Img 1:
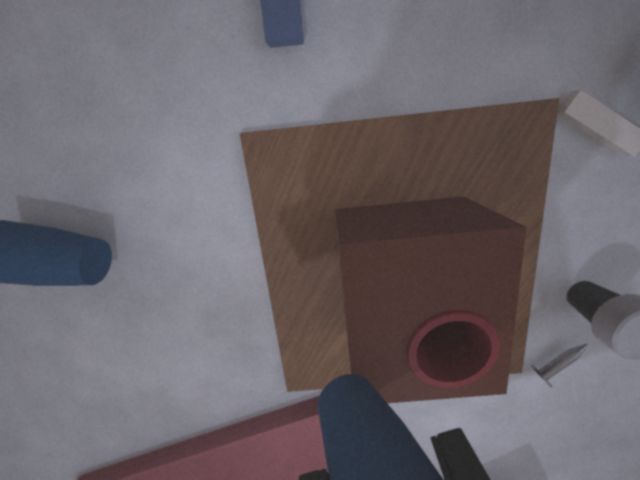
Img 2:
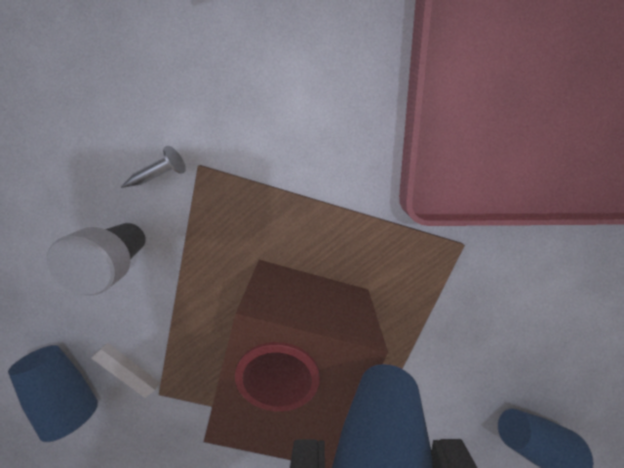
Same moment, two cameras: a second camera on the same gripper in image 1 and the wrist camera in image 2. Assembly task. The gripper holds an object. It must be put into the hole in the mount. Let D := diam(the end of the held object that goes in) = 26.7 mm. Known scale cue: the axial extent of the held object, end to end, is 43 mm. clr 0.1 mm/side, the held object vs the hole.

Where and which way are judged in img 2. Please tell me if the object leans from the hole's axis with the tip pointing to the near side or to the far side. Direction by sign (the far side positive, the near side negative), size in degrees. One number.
+2
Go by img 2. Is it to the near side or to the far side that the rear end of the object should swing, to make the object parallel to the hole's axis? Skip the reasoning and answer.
Far side
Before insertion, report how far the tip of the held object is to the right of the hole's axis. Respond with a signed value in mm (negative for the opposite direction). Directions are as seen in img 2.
+42.4
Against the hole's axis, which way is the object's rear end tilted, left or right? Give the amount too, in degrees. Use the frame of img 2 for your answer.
Left, 16°
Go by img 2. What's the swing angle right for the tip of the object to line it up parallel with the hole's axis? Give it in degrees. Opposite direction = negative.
-16
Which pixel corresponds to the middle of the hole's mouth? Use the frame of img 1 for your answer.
(453, 352)
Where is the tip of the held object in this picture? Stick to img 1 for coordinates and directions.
(345, 399)
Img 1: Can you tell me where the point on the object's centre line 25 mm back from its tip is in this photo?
(374, 462)
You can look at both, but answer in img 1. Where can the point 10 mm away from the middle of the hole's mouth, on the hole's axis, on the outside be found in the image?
(465, 373)
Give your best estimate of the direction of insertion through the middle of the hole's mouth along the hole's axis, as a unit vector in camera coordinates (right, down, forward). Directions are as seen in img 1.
[0.00, -0.33, 0.94]
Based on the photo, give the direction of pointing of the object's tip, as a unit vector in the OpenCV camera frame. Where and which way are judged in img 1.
[-0.27, -0.23, 0.93]
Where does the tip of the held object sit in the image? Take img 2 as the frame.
(389, 388)
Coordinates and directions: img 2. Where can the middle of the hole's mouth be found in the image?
(277, 380)
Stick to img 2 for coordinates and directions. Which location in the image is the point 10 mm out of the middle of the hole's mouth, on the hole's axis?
(273, 403)
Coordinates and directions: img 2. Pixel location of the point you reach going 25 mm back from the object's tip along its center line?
(384, 453)
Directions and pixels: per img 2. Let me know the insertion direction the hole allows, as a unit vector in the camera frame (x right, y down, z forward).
[0.00, -0.33, 0.94]
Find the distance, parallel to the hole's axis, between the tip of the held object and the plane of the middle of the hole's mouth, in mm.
4.3 mm
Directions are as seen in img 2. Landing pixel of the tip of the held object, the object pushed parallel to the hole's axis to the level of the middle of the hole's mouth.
(386, 378)
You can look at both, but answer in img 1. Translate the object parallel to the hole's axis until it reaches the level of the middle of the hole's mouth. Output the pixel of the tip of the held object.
(344, 389)
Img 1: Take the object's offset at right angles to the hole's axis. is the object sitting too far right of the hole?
no
